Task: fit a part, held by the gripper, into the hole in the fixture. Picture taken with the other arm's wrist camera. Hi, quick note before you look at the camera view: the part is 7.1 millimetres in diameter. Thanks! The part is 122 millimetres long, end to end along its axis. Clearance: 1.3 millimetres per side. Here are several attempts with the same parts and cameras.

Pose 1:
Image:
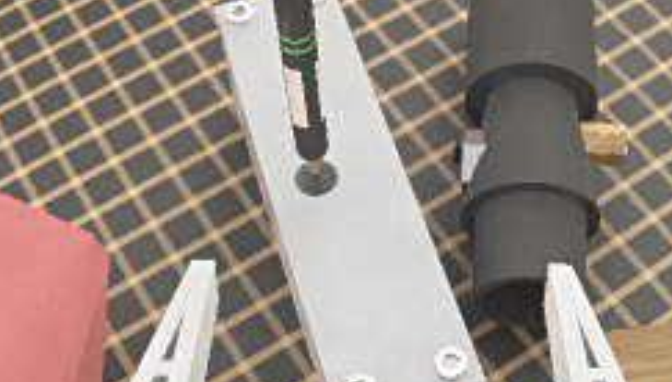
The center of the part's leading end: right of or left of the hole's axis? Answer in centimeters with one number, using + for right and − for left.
0.0
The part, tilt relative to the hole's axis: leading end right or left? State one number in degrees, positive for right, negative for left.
0
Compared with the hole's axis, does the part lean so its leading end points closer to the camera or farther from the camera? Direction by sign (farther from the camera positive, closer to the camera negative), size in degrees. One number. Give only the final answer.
0
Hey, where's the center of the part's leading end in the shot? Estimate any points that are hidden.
(316, 177)
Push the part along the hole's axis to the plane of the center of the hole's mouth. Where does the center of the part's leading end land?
(316, 177)
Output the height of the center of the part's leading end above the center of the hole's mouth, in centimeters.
0.0 cm

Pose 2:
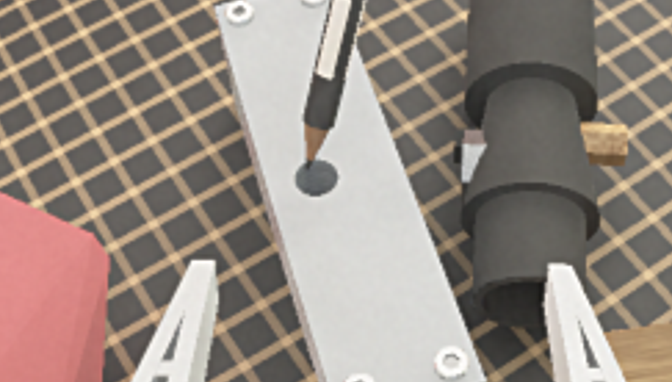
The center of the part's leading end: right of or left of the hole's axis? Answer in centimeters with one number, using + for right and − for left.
-0.2
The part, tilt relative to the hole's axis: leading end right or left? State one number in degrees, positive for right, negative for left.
-19
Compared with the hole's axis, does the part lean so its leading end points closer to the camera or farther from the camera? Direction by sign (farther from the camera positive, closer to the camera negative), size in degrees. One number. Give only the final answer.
-26
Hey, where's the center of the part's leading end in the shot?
(307, 169)
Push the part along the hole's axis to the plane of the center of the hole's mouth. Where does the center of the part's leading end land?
(308, 176)
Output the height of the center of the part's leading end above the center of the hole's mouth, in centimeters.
0.3 cm

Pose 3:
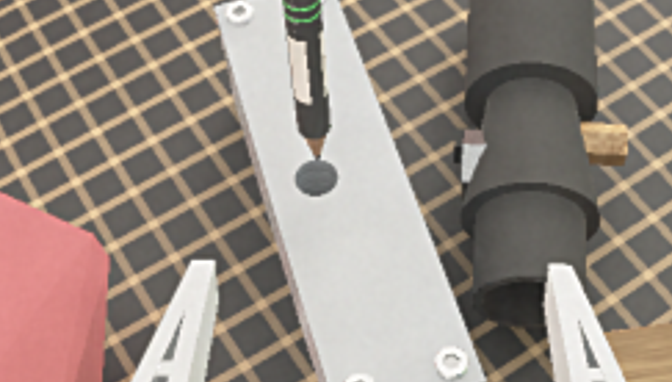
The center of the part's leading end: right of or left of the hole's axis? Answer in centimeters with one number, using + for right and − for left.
0.1
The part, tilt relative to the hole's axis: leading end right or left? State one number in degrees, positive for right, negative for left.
-1
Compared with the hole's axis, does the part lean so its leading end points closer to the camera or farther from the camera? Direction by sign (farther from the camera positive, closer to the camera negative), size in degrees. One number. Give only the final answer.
-2
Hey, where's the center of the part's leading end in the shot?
(317, 159)
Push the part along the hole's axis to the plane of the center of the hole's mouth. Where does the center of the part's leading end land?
(319, 172)
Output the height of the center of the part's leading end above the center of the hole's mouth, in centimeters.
0.5 cm

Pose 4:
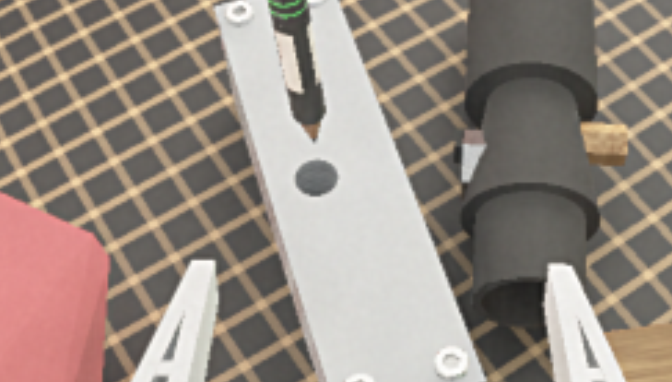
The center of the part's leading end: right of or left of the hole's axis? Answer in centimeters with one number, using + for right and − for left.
0.1
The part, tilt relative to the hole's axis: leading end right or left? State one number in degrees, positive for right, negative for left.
2
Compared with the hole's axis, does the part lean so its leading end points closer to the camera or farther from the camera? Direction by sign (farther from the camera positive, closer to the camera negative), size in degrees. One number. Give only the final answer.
3
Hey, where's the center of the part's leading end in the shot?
(314, 141)
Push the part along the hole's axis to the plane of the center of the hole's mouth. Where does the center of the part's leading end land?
(318, 170)
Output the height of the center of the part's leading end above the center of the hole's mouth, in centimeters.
1.1 cm

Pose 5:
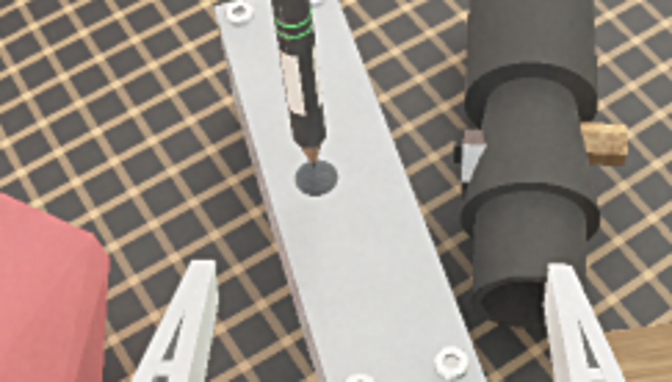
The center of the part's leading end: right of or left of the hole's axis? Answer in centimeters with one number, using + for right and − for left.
0.0
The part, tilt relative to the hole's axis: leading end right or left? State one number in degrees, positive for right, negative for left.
0
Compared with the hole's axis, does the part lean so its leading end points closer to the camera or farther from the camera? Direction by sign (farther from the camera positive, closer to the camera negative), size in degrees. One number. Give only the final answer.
0
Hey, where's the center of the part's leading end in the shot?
(313, 166)
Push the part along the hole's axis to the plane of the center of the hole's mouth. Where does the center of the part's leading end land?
(315, 176)
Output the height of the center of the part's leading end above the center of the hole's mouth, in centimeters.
0.4 cm

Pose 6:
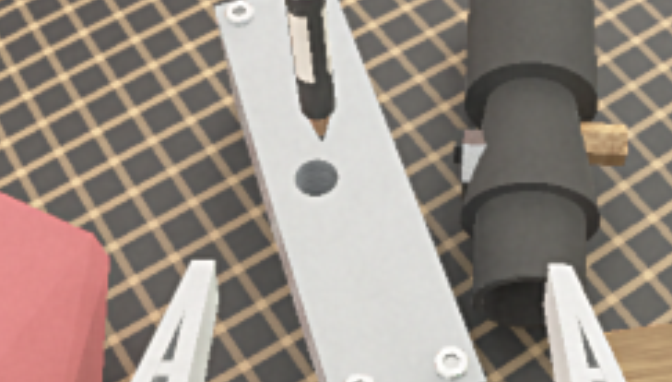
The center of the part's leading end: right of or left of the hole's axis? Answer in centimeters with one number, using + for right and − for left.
0.2
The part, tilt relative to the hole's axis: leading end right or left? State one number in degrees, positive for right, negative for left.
0
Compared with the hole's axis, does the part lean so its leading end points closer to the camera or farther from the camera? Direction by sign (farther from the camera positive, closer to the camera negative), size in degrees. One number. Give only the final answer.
0
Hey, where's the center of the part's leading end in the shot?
(322, 140)
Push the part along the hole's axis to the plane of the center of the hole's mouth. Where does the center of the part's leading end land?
(328, 188)
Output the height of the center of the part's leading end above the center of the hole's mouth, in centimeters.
1.8 cm

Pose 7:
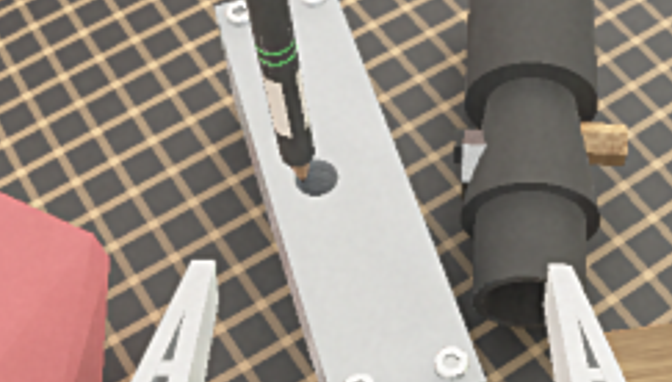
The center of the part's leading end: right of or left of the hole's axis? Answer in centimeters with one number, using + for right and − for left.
-0.3
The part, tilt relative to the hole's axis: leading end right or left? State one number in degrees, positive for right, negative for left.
1
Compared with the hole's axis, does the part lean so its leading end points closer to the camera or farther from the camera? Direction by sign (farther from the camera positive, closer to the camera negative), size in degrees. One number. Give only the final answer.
4
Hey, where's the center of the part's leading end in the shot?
(303, 181)
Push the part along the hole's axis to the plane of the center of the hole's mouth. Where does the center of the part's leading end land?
(307, 205)
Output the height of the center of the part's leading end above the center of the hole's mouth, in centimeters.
0.9 cm

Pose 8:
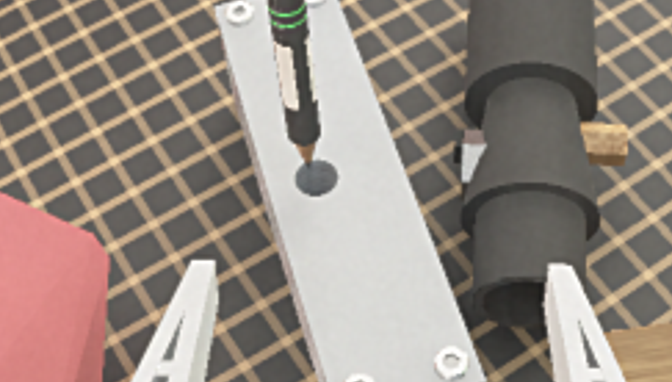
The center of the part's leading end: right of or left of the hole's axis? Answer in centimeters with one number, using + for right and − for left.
-0.1
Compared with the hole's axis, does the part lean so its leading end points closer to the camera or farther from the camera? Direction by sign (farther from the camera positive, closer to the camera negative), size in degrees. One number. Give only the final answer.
-3
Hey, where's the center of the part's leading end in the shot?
(308, 166)
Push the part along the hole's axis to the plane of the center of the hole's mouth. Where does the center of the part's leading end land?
(310, 175)
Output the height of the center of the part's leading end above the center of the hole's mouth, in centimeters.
0.3 cm
